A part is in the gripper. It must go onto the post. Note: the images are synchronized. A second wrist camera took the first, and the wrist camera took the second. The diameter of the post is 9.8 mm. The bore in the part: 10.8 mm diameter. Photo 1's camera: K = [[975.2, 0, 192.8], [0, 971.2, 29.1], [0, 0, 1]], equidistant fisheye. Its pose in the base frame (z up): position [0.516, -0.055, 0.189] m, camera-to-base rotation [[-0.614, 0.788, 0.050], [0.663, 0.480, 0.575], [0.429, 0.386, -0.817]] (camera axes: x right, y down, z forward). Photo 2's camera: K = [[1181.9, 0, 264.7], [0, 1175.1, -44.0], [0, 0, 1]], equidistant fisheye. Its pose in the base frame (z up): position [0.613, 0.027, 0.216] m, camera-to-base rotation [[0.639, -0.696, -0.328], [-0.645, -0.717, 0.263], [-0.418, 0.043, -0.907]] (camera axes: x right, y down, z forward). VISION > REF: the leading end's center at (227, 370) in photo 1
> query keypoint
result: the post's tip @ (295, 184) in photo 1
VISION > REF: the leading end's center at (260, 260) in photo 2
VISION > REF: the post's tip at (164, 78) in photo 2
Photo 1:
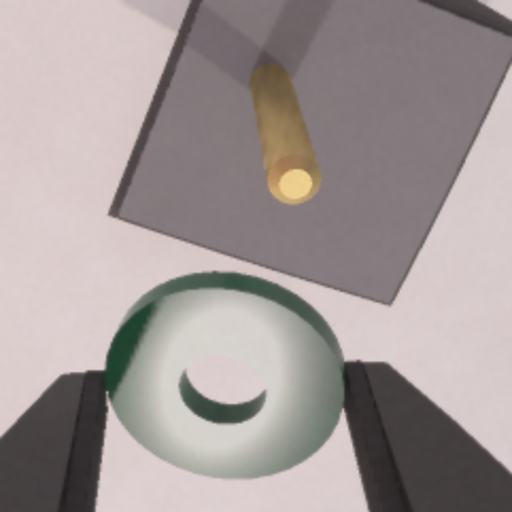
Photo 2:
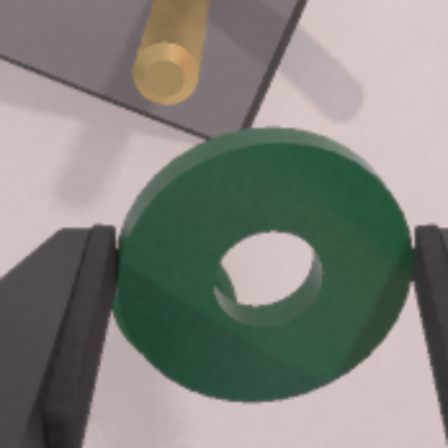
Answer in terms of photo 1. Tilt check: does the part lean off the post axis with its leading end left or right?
right

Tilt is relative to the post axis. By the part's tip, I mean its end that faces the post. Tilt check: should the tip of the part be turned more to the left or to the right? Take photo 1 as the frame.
left

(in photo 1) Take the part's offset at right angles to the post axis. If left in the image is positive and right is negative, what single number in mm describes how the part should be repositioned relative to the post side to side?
-14.0 mm

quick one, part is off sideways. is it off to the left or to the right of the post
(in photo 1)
to the left

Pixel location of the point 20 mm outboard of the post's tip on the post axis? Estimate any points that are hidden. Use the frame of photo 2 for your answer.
(152, 130)

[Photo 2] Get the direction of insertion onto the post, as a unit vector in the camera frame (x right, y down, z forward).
[0.00, -0.24, 0.97]

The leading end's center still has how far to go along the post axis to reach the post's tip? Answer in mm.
56.0 mm

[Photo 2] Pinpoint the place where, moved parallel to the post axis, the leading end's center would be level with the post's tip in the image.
(260, 75)

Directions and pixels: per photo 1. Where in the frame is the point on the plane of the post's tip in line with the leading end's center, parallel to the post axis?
(216, 189)
